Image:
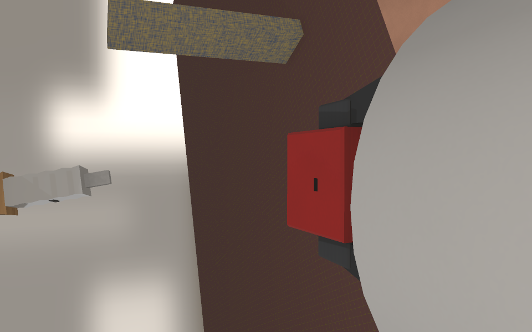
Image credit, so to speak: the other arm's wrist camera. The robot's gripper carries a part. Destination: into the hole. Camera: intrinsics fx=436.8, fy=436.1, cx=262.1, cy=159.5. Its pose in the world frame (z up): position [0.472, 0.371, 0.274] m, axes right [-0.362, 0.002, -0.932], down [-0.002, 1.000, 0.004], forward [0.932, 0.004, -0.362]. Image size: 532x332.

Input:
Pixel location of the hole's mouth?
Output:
(315, 184)

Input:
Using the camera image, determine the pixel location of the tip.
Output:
(110, 176)

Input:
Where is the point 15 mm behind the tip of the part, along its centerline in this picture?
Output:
(51, 186)

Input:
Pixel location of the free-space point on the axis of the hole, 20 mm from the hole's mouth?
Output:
(258, 186)

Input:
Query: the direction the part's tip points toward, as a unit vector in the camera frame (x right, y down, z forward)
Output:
[0.98, -0.17, 0.11]

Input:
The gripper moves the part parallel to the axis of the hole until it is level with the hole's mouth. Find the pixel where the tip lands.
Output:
(310, 174)

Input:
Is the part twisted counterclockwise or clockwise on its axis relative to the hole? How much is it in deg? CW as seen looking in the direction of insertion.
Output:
Unclear from this view: somewhere between 2 degrees clockwise and 33 degrees counterclockwise. A closer look or another angle would help.

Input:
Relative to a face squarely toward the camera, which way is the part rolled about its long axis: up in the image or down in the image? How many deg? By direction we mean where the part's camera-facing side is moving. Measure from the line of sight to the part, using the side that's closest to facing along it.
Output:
Unclear from this view: probably between 22 degrees up and 13 degrees down. A closer look or another angle would help.

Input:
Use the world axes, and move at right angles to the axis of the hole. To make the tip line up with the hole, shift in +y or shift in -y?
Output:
+y

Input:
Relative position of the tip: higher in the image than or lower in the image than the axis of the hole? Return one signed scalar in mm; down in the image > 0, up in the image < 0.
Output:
-3.4

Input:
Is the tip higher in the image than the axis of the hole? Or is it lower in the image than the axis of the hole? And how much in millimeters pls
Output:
3.4 mm higher

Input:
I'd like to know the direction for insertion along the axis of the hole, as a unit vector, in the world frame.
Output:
[0.06, 0.01, -1.00]

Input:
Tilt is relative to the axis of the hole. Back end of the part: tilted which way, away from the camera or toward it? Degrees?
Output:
Away from the camera, 18°

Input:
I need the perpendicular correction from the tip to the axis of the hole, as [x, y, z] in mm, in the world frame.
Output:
[-3.5, 3.2, -0.2]

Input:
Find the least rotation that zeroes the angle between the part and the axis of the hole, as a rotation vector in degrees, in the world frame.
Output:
[10, -18, 0]

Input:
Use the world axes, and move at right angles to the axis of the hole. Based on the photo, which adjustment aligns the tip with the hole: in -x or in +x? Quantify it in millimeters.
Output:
3.5 mm -x

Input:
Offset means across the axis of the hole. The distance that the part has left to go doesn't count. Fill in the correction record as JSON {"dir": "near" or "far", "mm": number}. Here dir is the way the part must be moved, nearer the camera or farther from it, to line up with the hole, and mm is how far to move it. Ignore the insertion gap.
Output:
{"dir": "near", "mm": 3.3}

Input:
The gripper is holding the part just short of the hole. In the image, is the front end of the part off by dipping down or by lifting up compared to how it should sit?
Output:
up

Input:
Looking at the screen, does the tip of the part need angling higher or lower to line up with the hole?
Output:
Lower
